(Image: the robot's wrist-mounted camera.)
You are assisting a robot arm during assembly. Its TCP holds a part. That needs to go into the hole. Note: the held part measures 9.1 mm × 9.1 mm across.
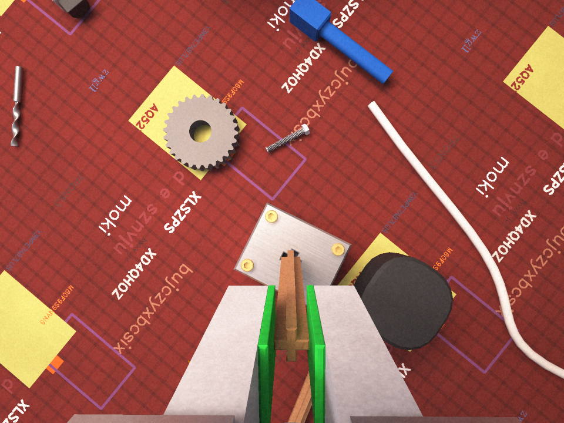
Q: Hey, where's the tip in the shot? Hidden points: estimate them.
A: (290, 259)
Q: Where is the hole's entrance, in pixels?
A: (291, 260)
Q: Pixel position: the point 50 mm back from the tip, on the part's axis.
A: (291, 299)
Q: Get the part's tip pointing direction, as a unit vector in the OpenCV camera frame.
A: [0.02, -0.14, 0.99]
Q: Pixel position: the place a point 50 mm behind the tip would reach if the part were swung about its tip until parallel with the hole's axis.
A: (292, 275)
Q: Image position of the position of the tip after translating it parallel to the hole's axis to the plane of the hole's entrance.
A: (290, 257)
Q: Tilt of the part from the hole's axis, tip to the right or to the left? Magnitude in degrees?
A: Right, 0.5°
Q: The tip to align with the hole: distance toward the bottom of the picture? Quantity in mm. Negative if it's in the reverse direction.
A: 2
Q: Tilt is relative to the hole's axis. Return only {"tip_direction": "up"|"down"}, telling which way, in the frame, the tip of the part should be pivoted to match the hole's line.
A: {"tip_direction": "down"}
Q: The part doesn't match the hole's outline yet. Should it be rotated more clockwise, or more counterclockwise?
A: It should be rotated more clockwise.
